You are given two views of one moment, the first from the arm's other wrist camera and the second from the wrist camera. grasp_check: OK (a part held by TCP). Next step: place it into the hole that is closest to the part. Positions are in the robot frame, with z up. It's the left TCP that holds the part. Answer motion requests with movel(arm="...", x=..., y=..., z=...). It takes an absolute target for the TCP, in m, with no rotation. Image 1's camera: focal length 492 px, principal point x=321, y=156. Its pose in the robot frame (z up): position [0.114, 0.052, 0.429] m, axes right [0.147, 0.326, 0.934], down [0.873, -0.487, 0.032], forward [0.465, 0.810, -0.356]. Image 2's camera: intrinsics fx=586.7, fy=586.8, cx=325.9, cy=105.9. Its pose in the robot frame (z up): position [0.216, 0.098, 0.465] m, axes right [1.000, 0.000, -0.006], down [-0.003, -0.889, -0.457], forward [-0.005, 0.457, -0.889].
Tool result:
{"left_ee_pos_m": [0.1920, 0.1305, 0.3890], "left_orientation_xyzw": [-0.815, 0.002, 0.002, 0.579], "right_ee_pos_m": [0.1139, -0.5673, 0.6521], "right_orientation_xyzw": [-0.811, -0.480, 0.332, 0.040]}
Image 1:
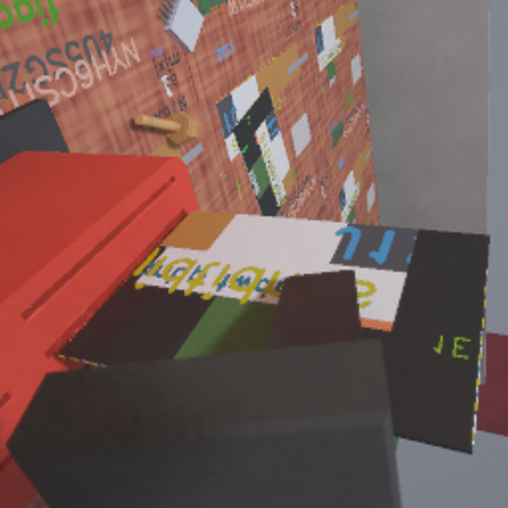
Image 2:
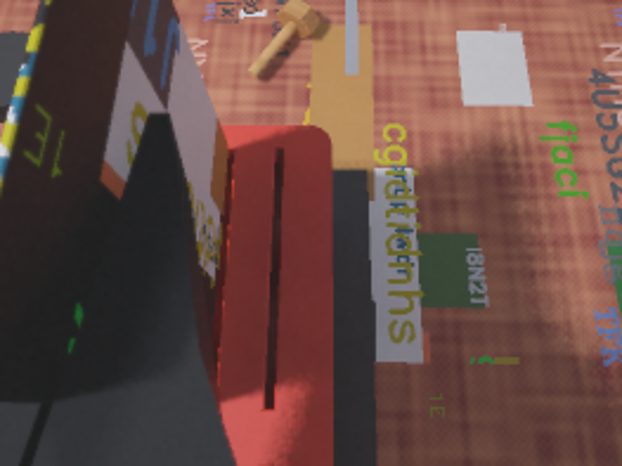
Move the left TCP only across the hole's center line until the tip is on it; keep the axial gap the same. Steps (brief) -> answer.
Now at [0.1920, 0.1305, 0.3890]
Move by [0.0004, 0.0000, 0.0000]
x: 0.1920 + 0.0004 = 0.1924
y: 0.1305 + 0.0000 = 0.1305
z: 0.3890 + 0.0000 = 0.3890
So: movel(arm="left", x=0.1924, y=0.1305, z=0.3890)
